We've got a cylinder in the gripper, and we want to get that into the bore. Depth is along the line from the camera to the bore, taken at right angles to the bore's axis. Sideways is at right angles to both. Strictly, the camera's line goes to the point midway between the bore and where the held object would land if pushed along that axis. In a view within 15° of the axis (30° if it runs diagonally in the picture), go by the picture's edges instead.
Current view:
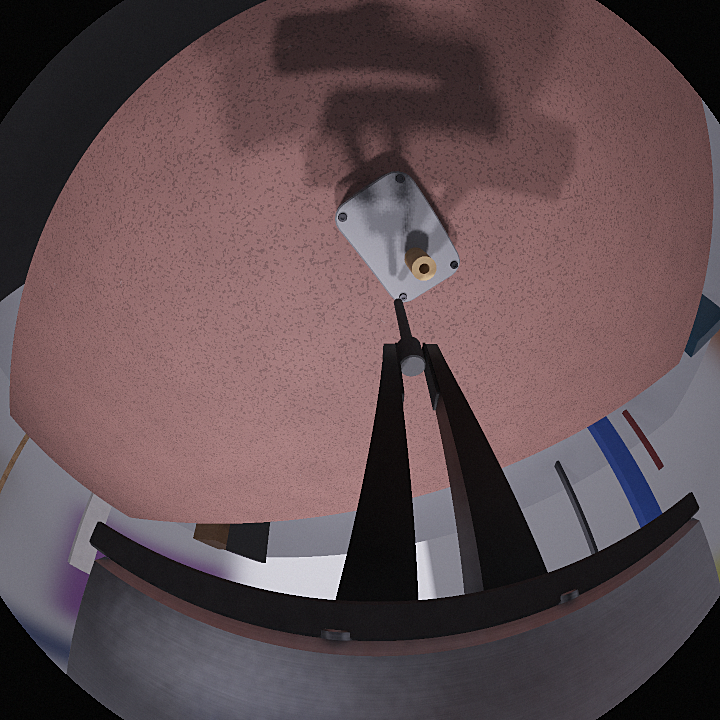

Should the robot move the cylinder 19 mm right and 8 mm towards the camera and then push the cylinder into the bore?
Not yet. Tilt the cylinder's rear end 3° right and 3° away from the camera, pivoting on its leading end. Then make that move, and push it straight in.
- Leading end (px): (398, 302)
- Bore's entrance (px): (424, 268)
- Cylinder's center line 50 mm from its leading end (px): (412, 364)
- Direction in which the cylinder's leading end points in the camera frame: [0.03, -0.59, 0.81]
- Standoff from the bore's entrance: 0 mm
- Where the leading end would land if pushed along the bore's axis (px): (398, 302)
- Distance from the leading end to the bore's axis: 21 mm
